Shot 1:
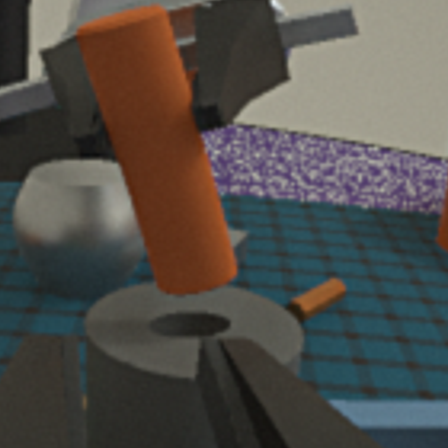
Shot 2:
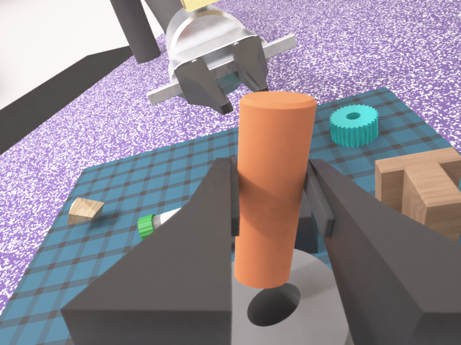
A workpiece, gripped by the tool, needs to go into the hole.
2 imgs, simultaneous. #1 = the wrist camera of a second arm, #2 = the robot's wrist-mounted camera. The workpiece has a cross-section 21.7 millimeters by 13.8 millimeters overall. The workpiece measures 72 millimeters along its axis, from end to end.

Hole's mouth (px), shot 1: (189, 324)
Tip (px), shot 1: (198, 282)
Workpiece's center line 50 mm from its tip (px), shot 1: (146, 104)
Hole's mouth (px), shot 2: (273, 303)
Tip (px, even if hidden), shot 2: (261, 276)
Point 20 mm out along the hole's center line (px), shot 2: (263, 276)
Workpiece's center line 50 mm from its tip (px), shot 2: (271, 166)
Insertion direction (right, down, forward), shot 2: [0.28, 0.76, 0.59]
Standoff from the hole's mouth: 14.3 mm
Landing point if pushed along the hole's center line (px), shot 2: (269, 295)
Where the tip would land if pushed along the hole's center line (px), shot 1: (194, 331)
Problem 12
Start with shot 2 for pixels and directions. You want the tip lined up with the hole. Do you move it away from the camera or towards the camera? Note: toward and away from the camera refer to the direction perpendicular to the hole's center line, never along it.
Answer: Towards
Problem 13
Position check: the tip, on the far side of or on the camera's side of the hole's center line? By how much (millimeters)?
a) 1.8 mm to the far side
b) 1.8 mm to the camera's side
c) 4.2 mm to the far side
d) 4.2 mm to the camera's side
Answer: c
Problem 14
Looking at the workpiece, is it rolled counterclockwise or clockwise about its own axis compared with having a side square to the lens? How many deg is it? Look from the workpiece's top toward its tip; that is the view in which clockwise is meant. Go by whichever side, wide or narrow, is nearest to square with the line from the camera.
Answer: Counterclockwise, 9 degrees
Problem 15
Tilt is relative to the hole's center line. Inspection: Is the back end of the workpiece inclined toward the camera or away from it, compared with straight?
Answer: The back end is inclined 3° away from the camera.
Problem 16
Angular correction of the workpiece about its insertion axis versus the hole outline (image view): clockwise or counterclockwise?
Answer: counterclockwise
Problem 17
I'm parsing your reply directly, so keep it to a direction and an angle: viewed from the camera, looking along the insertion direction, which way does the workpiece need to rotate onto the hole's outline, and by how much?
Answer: counterclockwise 23°
